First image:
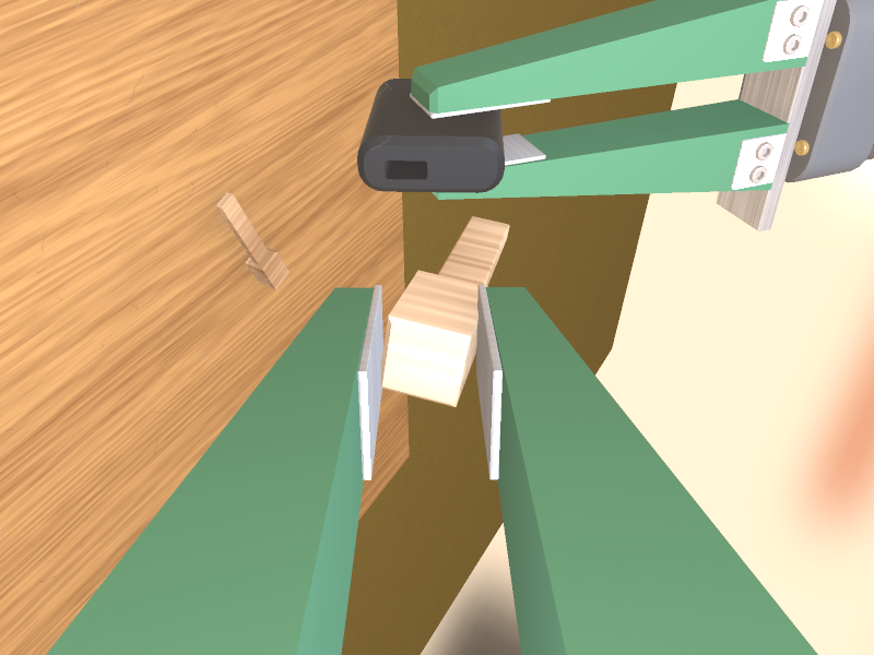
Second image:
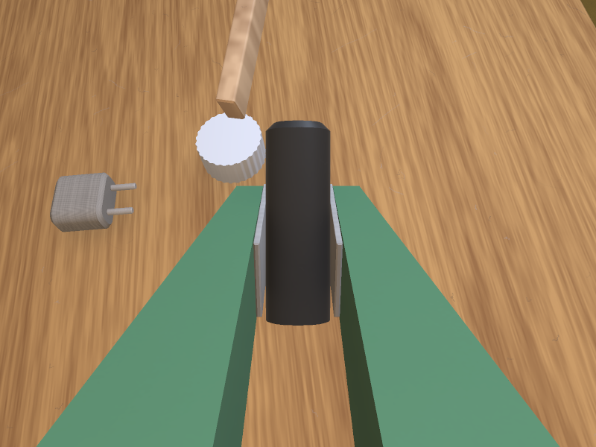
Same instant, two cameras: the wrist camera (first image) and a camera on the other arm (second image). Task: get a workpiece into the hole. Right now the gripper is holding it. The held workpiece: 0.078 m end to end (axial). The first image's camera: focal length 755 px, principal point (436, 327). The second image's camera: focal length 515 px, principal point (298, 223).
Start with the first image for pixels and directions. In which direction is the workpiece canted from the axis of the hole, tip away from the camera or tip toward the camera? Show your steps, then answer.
Tip at (489, 228)
50 mm back along its center line: (452, 301)
If it were straight, that would be at (492, 341)
The difference has a component of 32.5 px toward the camera
At about 3.9 px/mm, that's 32.5 / 3.9 = 8.3 mm
Its rear end leans asin(8.3 / 50) = 10° that way, so its tip points away from the camera
Answer: away
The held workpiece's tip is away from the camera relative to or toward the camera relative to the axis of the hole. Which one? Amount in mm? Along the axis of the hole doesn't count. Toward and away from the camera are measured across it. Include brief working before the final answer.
The first image: tip at (489, 228), hole at (406, 170)
The second image: tip at (230, 110), hole at (295, 135)
Let g be the gap along the axis, d the offset away from the first image's camera, and s the offset to the right in the first image
s ≈ 22.6 mm
In the first image it looks 10.8 mm out along the axis: 0.42 g + 0.9 d - 0.12 s = 10.8
In the second image it looks 5.7 mm out along the axis: 0.99 g - 0.01 d + 0.15 s = 5.7
Solving: g = 2.5 mm, d = 13.9 mm
Answer: away, 13.9 mm
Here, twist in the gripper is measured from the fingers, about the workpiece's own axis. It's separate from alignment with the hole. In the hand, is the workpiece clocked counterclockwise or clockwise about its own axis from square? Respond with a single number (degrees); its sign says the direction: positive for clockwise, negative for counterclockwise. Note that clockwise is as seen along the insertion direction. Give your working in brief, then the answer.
Across its tip, its midline runs from (471, 224) to (506, 232)
Square in the fingers, that would run from (471, 226) to (507, 229)
So it's rolled about 9° clockwise
Answer: 9
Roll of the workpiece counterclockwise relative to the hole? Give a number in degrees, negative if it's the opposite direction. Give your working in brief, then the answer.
Across its tip, its midline runs from (471, 224) to (506, 232)
Matched to the hole, that would run from (471, 226) to (507, 229)
So it's rolled about 8° clockwise
Answer: -8
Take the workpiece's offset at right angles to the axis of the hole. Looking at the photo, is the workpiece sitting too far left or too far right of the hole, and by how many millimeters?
Too far right, 22.6 mm
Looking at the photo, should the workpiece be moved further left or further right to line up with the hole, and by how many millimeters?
Further left, 22.6 mm
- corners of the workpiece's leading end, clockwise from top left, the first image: (472, 217), (508, 225), (505, 238), (470, 230)
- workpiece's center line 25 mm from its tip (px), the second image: (250, 13)
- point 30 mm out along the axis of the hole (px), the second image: (295, 26)
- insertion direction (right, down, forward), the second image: [0.00, 1.00, 0.02]
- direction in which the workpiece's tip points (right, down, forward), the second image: [-0.18, 0.97, -0.15]
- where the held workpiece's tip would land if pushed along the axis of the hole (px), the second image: (230, 121)
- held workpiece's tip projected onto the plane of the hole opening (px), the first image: (489, 223)
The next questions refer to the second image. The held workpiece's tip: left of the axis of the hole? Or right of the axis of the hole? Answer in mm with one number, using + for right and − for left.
-16.4
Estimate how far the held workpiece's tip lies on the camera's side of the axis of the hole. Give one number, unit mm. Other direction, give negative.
20.9
